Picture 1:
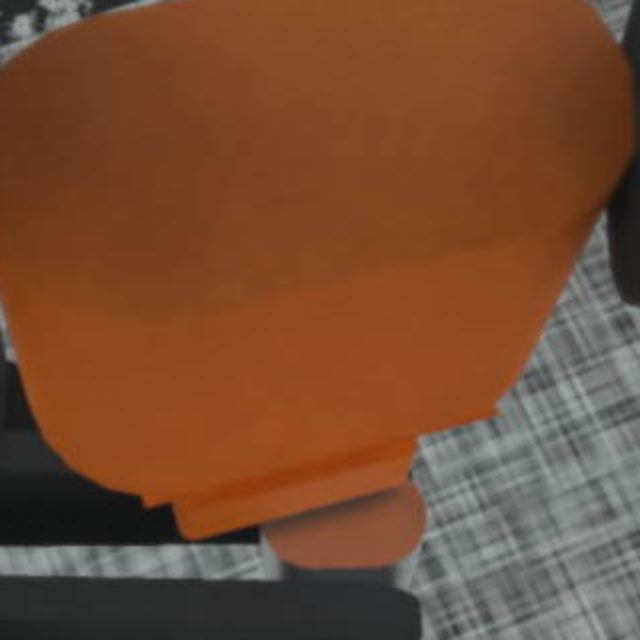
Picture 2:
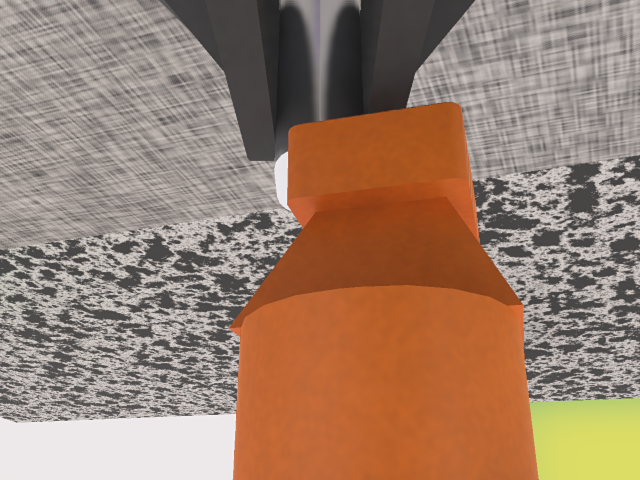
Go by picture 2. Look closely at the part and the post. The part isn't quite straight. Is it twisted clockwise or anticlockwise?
anticlockwise
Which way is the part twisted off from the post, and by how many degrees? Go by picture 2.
Counterclockwise, 15°
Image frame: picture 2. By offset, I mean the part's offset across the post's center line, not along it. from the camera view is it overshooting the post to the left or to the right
to the right
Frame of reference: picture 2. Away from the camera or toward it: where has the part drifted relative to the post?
Toward it
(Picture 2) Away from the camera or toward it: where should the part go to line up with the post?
Away from it
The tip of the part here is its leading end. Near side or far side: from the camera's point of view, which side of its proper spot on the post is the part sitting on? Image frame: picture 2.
Near side
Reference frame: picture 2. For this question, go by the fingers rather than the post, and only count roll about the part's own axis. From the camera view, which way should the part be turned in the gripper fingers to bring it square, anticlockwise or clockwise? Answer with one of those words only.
clockwise
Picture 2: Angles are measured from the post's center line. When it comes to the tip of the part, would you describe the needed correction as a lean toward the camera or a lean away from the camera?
Away
